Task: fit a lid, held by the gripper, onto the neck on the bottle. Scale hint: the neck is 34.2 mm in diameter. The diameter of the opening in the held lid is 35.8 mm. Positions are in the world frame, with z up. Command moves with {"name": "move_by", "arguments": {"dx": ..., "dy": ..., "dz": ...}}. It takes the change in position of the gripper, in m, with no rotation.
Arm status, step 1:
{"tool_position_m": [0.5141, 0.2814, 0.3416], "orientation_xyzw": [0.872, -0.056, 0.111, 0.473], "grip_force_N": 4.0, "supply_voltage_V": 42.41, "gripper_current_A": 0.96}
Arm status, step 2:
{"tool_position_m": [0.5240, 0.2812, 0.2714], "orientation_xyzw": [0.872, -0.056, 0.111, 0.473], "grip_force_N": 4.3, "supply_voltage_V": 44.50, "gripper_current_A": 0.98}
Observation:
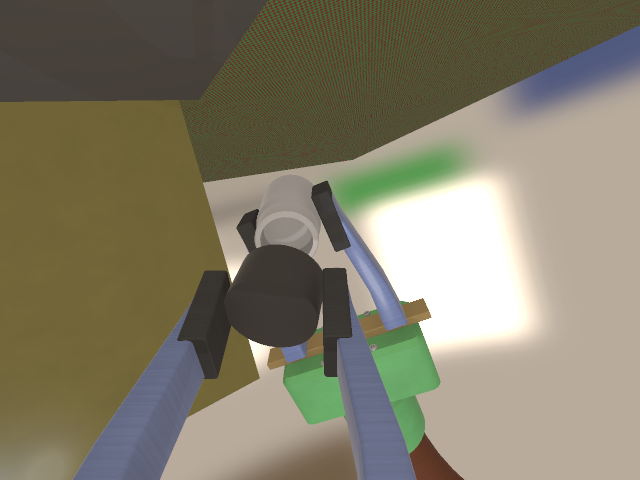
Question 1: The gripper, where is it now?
[0.5240, 0.2812, 0.2714]

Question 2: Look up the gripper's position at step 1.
[0.5141, 0.2814, 0.3416]
